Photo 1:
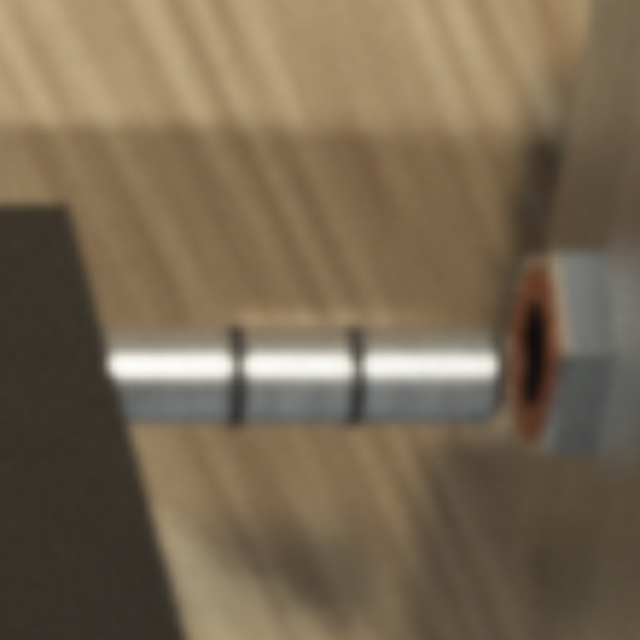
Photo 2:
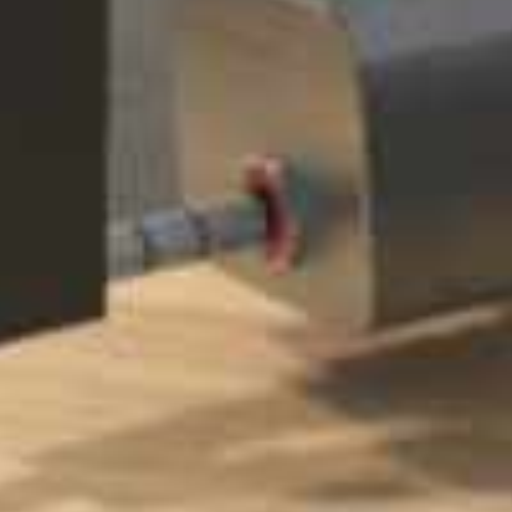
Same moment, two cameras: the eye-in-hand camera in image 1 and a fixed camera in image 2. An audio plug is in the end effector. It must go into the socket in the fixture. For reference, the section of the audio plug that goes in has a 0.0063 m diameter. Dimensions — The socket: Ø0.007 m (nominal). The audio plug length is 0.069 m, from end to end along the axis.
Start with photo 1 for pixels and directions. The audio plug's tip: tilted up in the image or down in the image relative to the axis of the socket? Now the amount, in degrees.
2° up
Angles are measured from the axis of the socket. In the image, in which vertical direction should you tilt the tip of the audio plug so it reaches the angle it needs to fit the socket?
Down
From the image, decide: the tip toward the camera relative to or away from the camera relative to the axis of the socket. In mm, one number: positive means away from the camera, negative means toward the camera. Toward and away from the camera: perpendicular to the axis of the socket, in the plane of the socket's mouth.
0.8
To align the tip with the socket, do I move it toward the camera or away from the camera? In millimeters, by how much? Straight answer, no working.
0.8 mm toward
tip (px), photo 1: (499, 376)
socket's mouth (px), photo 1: (533, 353)
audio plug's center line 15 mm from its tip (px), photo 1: (264, 376)
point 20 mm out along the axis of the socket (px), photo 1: (220, 340)
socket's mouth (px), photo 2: (265, 212)
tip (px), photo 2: (258, 219)
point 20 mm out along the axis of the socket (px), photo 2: (117, 246)
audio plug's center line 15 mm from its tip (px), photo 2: (150, 246)
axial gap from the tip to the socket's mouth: 1.9 mm
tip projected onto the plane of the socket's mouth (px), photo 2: (272, 216)
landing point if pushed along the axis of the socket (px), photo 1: (529, 377)
